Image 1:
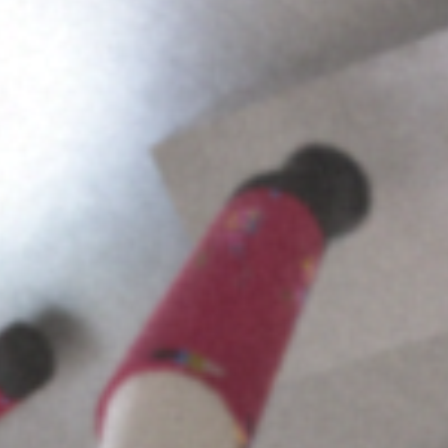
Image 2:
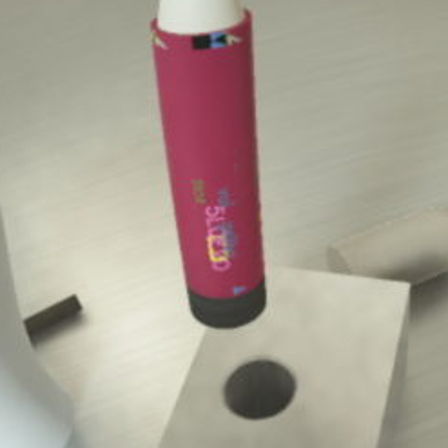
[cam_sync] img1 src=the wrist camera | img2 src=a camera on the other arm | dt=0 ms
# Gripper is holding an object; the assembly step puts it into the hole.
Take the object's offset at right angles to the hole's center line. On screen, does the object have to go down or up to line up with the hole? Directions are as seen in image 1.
Down
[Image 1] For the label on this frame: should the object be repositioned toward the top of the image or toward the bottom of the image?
Bottom
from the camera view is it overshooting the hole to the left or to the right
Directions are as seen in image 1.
to the right
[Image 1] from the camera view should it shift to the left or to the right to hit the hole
to the left
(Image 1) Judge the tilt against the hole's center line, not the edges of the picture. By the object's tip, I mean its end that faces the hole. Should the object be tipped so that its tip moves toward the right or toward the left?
Its tip should move toward the right.
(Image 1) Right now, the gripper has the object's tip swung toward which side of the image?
Left
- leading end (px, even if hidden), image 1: (278, 222)
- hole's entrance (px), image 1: (320, 195)
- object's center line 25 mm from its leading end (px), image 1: (247, 281)
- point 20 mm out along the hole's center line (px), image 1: (287, 232)
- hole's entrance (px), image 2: (258, 386)
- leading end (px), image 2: (228, 305)
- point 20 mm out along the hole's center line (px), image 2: (246, 339)
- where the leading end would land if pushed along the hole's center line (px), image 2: (247, 374)
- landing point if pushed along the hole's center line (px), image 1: (327, 169)
